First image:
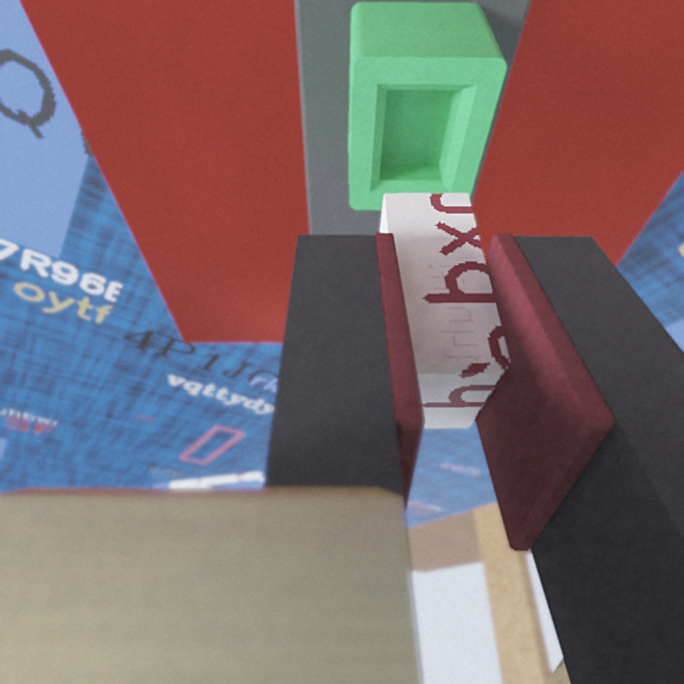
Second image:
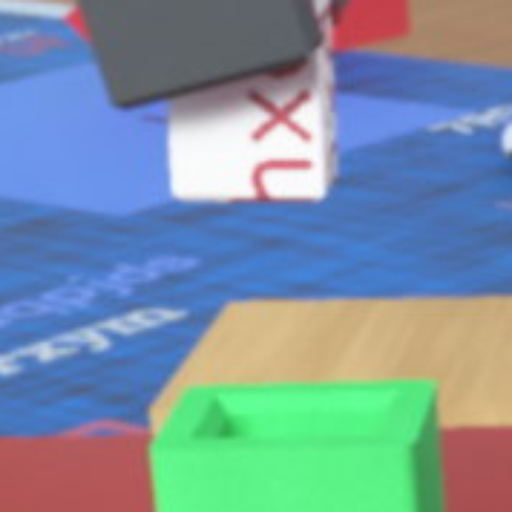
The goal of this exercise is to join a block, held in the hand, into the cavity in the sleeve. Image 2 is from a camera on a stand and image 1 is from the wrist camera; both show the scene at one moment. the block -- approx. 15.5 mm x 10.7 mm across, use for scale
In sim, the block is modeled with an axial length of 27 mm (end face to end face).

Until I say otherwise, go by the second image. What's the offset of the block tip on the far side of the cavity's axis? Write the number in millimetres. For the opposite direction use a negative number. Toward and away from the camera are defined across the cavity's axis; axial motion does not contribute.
-3
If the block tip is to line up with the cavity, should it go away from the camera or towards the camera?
away
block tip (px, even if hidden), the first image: [416, 234]
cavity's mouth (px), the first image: [417, 144]
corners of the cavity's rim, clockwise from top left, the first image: [387, 94], [463, 95], [443, 186], [379, 185]
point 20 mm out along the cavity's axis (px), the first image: [430, 219]
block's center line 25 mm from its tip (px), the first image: [440, 391]
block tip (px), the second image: [256, 191]
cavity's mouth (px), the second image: [296, 414]
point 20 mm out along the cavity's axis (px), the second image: [280, 232]
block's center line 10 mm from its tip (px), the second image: [251, 94]
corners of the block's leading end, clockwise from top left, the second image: [198, 181], [329, 182], [317, 201], [182, 200]
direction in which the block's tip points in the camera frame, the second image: [0.01, 0.91, 0.42]
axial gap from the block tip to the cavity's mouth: 25 mm
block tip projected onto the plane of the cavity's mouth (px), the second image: [278, 422]
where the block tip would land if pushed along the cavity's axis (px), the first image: [402, 136]
